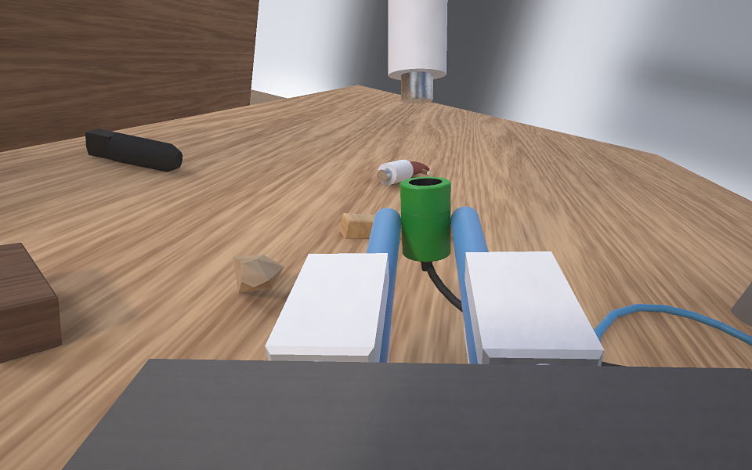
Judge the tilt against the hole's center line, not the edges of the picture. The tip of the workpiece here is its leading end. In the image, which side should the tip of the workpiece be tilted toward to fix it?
Right
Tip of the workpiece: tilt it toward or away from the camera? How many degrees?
Away, 11.4°
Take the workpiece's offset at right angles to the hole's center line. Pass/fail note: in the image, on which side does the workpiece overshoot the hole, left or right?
Left
